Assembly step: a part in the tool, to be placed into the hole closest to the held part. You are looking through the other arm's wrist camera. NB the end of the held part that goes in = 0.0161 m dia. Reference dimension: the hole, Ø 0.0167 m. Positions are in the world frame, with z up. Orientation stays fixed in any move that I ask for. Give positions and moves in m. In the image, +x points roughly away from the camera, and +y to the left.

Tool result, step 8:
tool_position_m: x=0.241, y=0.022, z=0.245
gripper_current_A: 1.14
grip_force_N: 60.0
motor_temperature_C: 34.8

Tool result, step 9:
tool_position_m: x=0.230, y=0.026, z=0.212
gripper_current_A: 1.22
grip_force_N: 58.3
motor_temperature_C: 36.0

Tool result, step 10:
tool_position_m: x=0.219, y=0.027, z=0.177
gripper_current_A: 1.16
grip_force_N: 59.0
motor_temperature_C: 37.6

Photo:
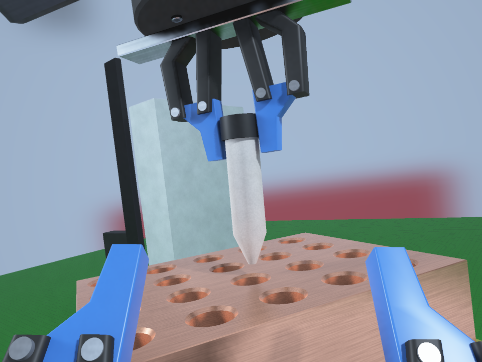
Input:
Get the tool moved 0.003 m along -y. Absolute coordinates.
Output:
x=0.219, y=0.024, z=0.177
